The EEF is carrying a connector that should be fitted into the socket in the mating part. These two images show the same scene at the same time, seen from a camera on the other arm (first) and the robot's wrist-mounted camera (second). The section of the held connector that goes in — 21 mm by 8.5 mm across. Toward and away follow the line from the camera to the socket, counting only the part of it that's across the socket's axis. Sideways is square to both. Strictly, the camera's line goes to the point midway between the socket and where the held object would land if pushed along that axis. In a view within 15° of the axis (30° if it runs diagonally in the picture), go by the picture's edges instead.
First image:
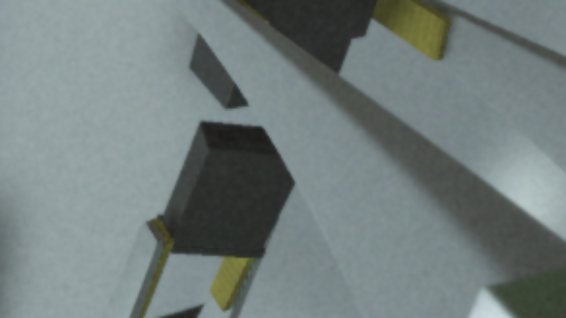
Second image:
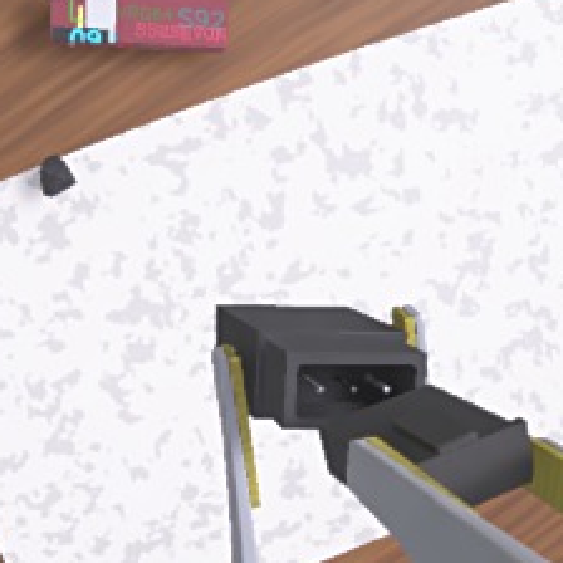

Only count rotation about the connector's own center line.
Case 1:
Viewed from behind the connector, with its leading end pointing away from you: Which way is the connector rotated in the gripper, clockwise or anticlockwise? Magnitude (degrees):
19° anticlockwise

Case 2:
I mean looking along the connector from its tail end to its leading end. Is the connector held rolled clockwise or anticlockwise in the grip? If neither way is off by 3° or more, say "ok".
anticlockwise

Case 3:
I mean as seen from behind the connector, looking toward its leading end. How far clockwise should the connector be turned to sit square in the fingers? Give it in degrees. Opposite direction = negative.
+19

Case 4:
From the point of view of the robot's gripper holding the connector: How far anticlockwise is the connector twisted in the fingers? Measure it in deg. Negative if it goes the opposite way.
+19
